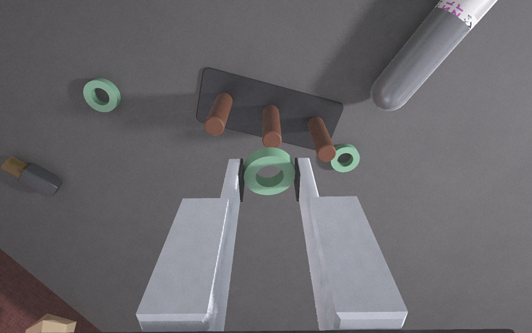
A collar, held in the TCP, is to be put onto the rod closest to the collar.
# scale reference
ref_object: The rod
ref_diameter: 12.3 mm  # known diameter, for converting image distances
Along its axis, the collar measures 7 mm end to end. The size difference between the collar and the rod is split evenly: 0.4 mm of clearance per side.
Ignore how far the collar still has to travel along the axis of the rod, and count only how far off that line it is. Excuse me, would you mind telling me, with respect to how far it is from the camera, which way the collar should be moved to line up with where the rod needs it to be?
Farther from the camera
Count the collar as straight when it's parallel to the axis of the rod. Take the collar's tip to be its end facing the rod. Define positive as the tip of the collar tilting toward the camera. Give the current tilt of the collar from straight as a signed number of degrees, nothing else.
9
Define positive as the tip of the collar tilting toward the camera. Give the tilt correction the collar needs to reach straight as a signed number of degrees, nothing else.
-9
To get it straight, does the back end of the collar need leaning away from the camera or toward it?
Toward the camera
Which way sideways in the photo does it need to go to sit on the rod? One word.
right
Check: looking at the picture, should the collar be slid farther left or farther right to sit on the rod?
Farther right
